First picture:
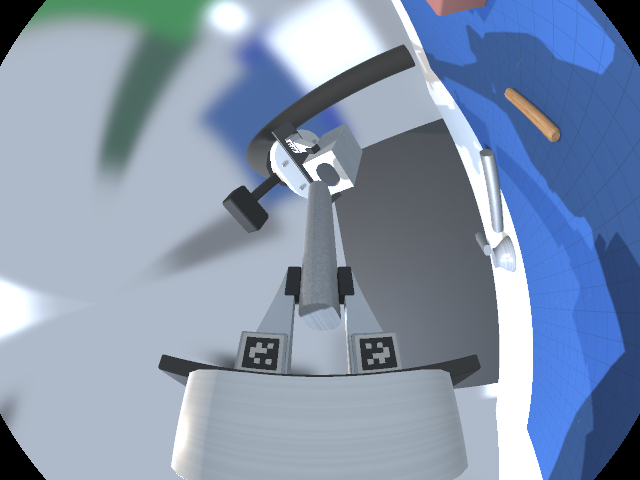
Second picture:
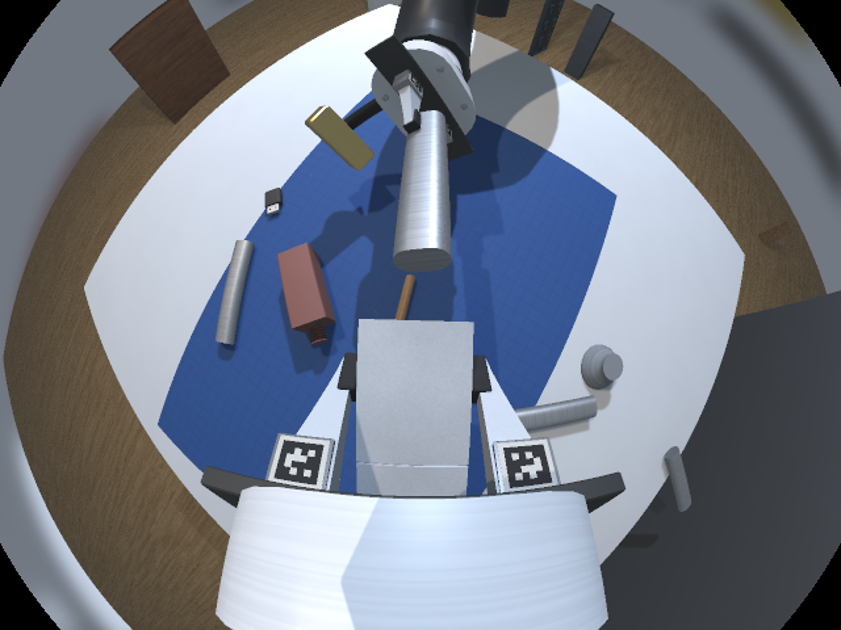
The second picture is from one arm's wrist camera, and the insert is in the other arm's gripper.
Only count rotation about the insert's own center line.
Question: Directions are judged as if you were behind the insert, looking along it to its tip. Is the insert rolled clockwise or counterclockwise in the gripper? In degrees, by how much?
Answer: 19° counterclockwise
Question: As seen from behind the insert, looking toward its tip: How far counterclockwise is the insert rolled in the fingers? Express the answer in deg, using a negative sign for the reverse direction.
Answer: 19
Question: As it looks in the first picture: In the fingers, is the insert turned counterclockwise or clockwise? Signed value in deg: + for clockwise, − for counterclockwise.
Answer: -19
